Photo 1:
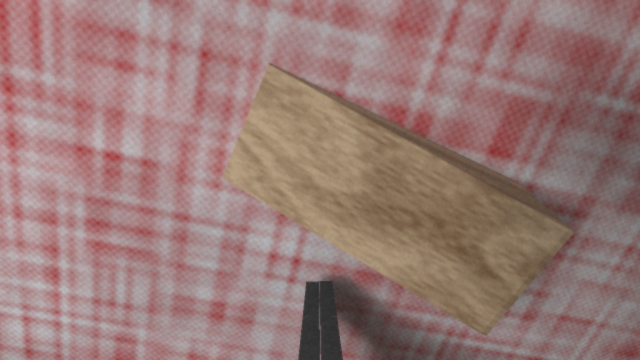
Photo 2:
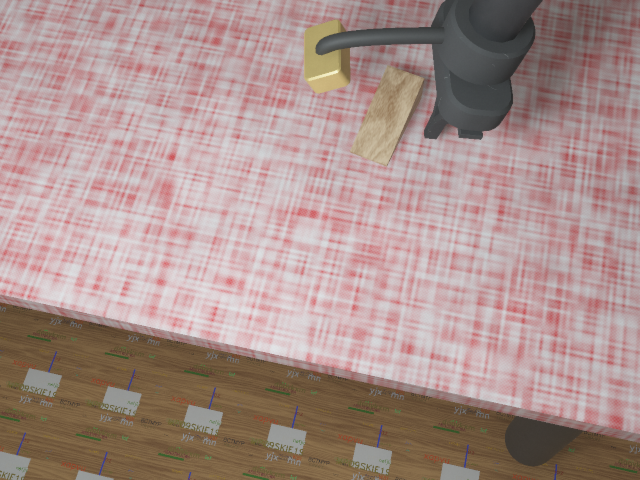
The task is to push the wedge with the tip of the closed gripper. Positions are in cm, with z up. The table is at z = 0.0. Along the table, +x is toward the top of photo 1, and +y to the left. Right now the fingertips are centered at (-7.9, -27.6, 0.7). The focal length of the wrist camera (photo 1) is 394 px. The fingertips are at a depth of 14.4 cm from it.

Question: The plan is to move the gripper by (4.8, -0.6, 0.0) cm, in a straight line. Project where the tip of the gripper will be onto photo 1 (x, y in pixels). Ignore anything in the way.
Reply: (339, 170)

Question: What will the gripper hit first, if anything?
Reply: The wedge
